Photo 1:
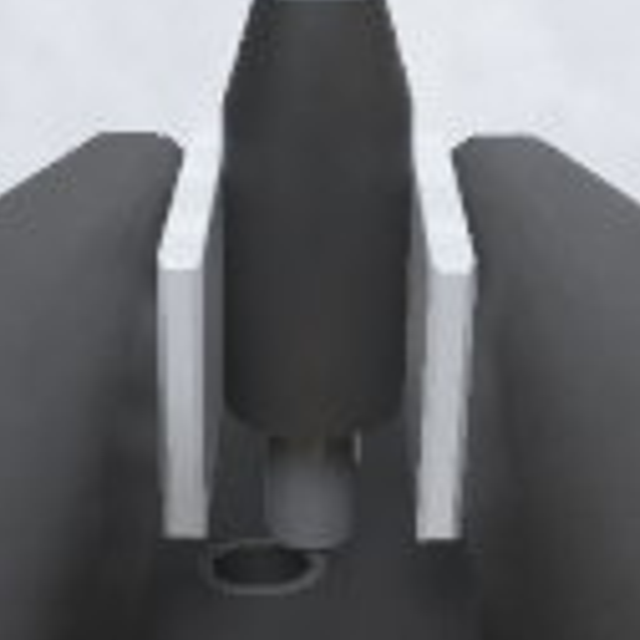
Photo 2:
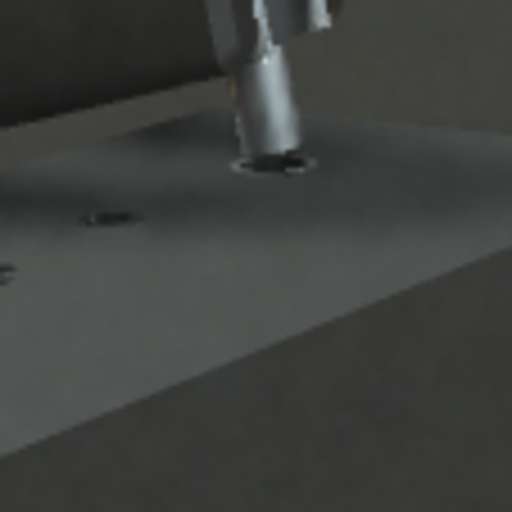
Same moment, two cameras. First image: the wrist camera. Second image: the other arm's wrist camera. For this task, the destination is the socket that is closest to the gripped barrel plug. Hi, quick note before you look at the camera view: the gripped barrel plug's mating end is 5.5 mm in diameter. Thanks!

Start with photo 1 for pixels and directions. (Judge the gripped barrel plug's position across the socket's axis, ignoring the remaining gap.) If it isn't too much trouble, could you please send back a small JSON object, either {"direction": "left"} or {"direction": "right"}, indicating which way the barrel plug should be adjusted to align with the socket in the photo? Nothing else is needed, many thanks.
{"direction": "left"}
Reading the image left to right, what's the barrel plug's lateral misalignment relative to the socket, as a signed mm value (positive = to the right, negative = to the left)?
+3 mm
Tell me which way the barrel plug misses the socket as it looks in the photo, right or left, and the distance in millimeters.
Right, 3 millimeters
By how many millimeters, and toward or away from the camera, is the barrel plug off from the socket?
1 mm away from the camera.
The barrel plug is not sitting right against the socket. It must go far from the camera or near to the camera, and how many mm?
Near to the camera, by 1 mm.
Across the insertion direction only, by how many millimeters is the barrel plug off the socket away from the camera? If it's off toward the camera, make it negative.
+1 mm
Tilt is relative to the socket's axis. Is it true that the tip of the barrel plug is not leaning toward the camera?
Yes
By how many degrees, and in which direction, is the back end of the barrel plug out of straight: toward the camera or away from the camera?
9°, toward the camera
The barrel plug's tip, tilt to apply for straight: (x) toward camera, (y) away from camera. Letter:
x
